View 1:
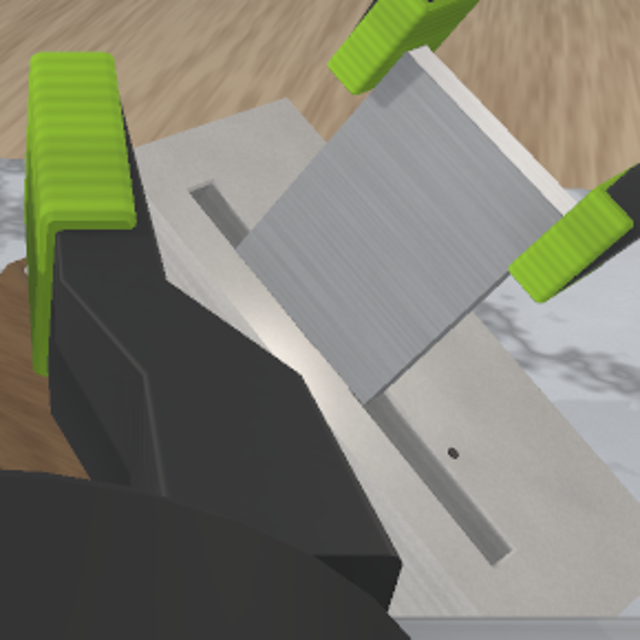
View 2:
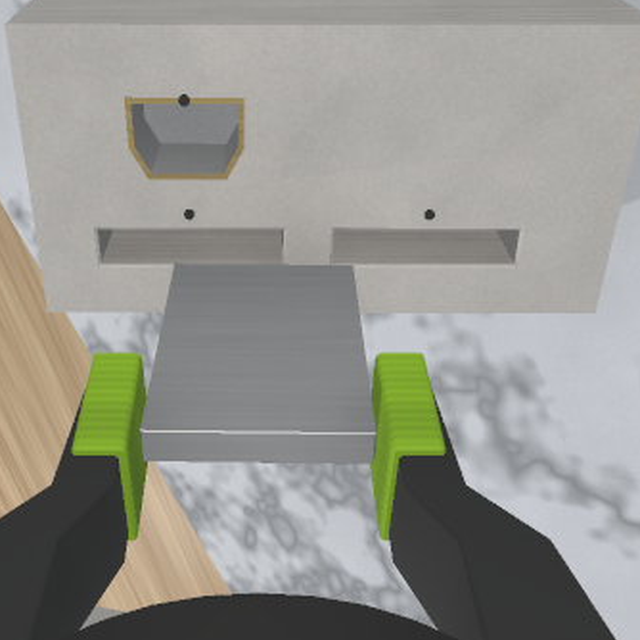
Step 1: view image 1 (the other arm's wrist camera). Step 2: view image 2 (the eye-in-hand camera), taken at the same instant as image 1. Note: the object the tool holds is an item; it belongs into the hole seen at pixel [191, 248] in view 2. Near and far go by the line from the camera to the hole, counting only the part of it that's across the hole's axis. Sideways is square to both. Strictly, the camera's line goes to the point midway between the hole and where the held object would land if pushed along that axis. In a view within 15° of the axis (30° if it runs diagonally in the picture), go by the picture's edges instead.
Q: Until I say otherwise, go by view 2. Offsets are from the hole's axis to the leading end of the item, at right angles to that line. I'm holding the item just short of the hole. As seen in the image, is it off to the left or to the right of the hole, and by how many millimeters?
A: To the right, 14.5 mm
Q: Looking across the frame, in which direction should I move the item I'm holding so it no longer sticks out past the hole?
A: To the left.
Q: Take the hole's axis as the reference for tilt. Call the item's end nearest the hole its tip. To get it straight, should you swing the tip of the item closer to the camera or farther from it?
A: farther
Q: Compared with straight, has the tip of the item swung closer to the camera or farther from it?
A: closer
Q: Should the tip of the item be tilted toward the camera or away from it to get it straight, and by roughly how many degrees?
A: Away from the camera, 2°
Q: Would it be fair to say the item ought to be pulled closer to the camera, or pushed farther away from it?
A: pulled
